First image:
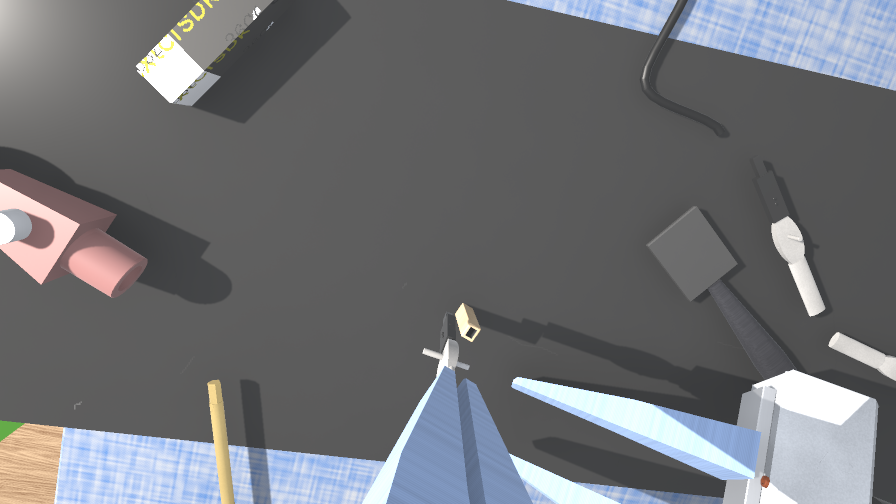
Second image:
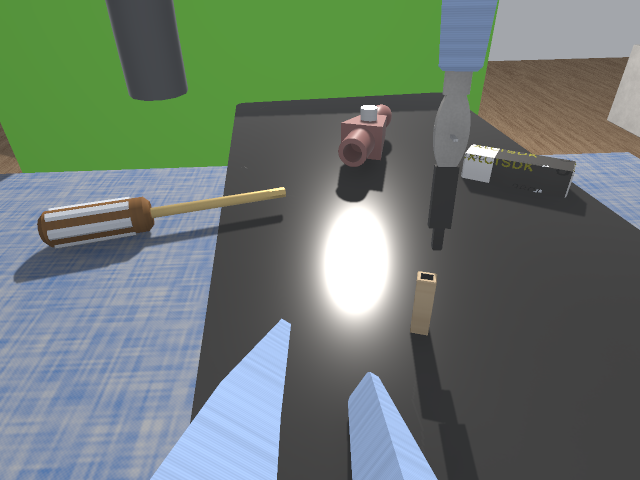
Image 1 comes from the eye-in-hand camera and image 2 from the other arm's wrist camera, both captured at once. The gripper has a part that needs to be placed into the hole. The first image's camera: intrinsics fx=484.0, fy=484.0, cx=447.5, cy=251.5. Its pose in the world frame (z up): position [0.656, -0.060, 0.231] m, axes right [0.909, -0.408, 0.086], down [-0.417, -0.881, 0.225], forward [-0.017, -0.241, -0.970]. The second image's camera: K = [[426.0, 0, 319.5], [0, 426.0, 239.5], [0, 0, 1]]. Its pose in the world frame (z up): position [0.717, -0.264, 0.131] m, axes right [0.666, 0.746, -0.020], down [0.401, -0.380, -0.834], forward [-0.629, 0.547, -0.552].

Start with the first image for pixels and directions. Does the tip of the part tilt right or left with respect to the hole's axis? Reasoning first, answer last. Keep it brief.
Tip at (447, 316)
50 mm back along its center line: (447, 364)
If it were straight, that would be at (460, 368)
The difference has a component of 11.1 px left
At about 2.97 px/mm, that's 11.1 / 2.97 = 3.7 mm
Its back end leans asin(3.7 / 50) = 4° that way, so its tip points right
So: right

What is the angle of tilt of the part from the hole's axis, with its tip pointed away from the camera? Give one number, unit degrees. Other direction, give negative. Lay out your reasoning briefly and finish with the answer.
If it were straight, the part would be seen about 21° from end-on
It's seen about 19° from end-on
Its back end leans 21 - 19 = 2° towards the camera, so its tip points away from the camera
So: 2

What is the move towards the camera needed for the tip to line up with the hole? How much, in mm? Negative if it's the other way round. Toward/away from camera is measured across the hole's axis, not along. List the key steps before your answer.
The first image: tip at (447, 316), hole at (471, 332)
The second image: tip at (436, 248), hole at (427, 276)
Let g be the gap along the axis, d the offset away from the first image's camera, and s the offset to the right in the first image
s ≈ -7.9 mm
In the first image it looks -10.2 mm out along the axis: 0.4 g + 0.91 d + 0.04 s = -10.2
In the second image it looks 11.7 mm out along the axis: 0.79 g - 0.47 d - 0.39 s = 11.7
Solving: g = 3.5 mm, d = -12.4 mm
So: -12.4
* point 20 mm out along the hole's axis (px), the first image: (477, 351)
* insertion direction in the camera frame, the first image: [-0.09, -0.23, 0.97]
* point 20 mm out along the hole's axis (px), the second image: (433, 233)
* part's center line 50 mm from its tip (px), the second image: (452, 125)
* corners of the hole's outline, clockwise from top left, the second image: (421, 273), (433, 275), (432, 280), (421, 278)
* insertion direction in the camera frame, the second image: [0.02, 0.83, 0.55]
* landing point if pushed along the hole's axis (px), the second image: (435, 256)
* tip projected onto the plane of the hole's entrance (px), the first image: (447, 313)
